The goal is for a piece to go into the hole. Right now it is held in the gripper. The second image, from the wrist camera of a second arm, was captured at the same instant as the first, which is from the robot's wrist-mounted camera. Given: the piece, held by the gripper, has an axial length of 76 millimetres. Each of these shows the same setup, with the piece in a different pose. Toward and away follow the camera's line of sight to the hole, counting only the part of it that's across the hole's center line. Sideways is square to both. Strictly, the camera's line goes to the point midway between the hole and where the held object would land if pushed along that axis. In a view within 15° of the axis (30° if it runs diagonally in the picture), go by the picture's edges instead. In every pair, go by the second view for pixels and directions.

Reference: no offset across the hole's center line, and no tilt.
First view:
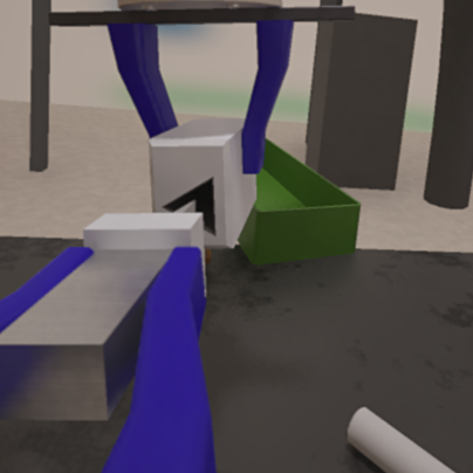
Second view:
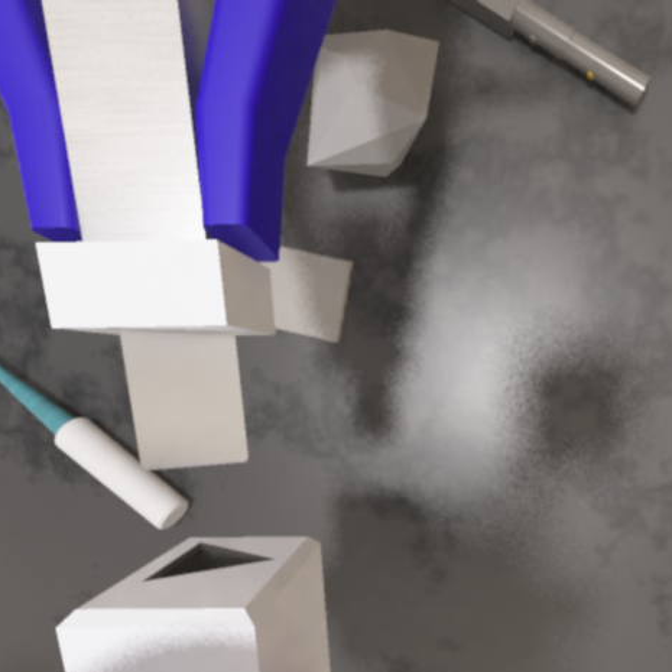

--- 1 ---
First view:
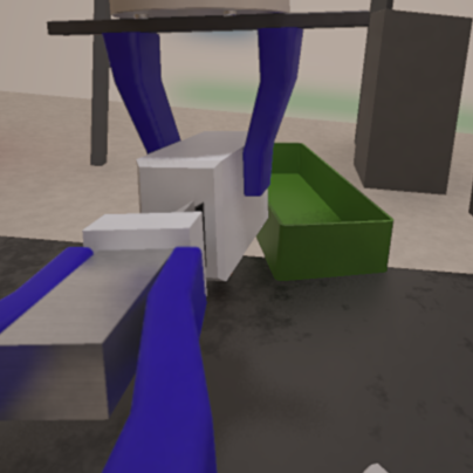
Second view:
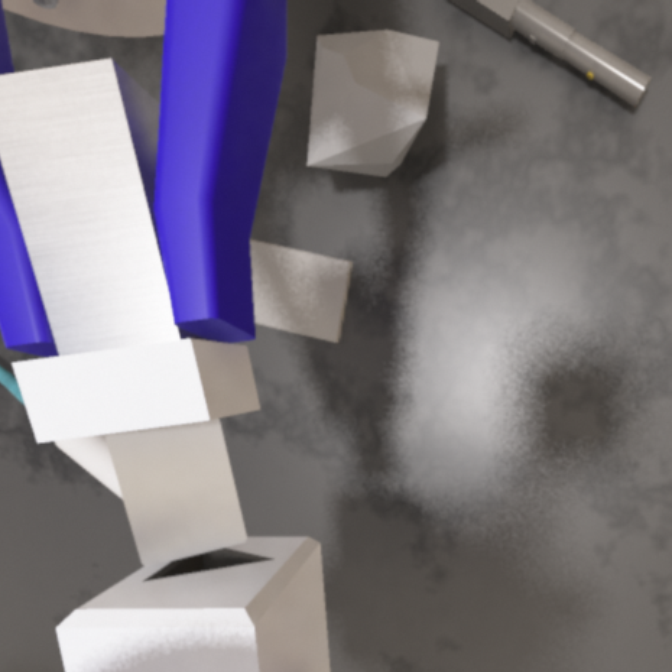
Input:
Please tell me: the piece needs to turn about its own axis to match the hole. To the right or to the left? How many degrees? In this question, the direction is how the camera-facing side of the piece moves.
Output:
1 degree left

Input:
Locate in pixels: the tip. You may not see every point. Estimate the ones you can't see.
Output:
(194, 548)

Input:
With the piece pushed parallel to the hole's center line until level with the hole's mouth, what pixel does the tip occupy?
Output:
(197, 567)

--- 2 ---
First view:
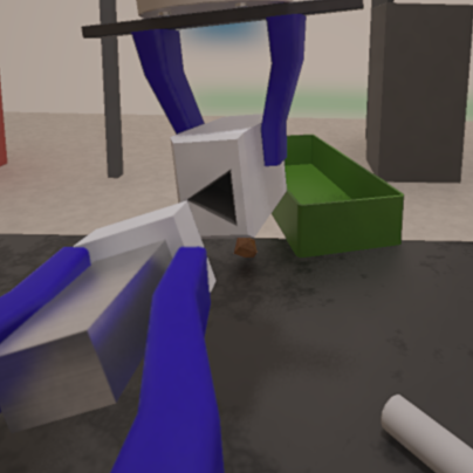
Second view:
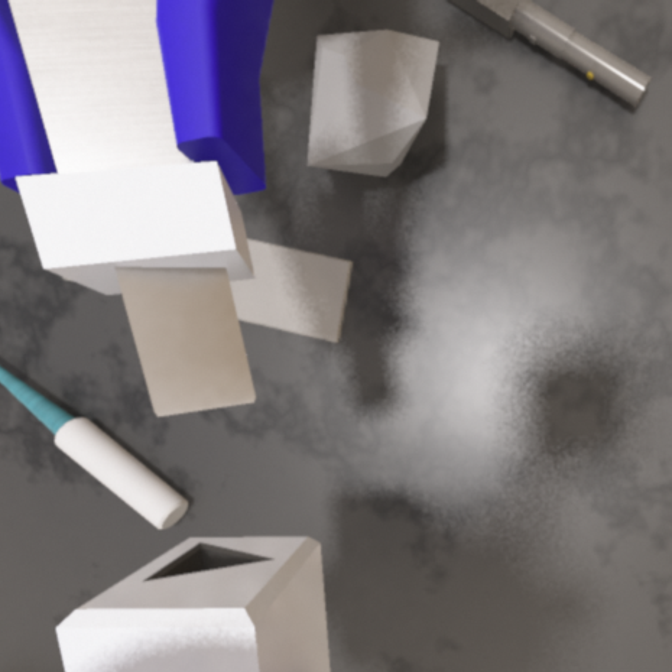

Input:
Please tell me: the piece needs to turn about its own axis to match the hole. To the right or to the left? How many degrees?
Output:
13 degrees left

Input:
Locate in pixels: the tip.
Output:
(199, 410)

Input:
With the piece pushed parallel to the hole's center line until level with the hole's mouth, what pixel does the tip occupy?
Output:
(218, 559)
